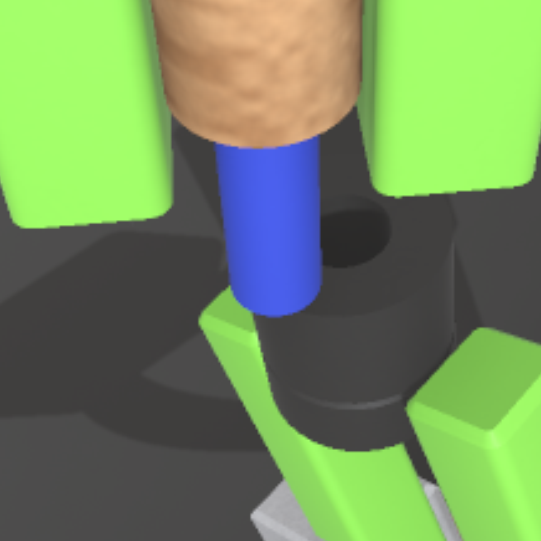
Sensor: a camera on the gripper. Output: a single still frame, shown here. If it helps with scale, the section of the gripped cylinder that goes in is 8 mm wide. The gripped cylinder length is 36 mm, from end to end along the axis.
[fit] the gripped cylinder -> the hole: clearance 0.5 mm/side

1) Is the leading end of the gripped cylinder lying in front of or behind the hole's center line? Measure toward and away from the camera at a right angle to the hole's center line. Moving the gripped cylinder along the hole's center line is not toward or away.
In front
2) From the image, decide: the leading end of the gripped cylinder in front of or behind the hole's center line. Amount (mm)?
6.2 mm in front
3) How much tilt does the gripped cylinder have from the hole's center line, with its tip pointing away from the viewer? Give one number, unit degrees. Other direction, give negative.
-1
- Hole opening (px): (343, 230)
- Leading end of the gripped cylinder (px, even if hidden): (276, 287)
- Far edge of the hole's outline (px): (336, 195)
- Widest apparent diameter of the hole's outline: 97 px
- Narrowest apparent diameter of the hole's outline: 72 px
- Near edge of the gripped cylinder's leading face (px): (279, 314)
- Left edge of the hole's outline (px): (295, 238)
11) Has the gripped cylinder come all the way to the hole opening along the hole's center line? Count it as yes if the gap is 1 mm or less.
Yes
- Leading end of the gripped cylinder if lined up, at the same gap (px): (342, 223)
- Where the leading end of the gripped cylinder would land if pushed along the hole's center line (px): (277, 293)
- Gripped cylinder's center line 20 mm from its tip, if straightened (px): (241, 121)
